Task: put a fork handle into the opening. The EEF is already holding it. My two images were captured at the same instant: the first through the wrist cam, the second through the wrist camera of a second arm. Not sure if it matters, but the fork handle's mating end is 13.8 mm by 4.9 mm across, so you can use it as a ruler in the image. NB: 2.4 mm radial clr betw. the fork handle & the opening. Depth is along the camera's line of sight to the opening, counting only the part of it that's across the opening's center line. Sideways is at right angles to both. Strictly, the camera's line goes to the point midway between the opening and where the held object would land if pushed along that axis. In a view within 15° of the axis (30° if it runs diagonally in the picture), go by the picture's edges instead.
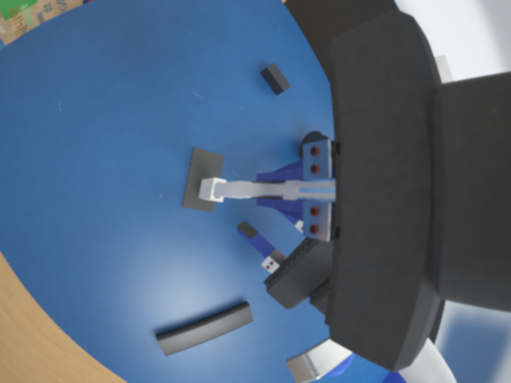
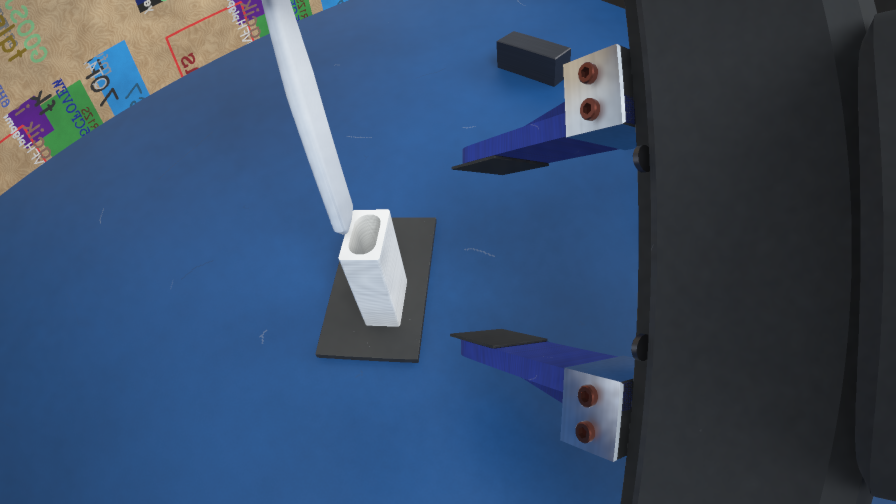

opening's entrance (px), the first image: [218, 189]
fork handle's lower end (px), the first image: [215, 189]
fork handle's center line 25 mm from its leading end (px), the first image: [225, 189]
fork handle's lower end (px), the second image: [346, 225]
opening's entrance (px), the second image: [364, 233]
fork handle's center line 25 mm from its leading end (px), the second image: [327, 169]
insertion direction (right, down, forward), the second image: [0.09, 0.64, 0.76]
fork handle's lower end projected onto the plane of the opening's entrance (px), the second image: [349, 235]
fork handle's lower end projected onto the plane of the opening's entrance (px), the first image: [213, 189]

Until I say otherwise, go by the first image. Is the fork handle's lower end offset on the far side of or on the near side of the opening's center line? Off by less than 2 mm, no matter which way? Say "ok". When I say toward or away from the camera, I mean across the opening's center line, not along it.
near side

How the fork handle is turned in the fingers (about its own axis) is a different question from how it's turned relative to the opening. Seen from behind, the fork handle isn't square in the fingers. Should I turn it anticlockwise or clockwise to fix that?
anticlockwise

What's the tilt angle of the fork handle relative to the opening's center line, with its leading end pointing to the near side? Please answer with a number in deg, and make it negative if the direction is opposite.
0.0

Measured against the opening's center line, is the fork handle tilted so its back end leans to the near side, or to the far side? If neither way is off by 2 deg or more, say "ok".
ok

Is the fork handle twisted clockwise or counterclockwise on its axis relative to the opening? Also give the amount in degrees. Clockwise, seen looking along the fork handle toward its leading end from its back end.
0.0 deg
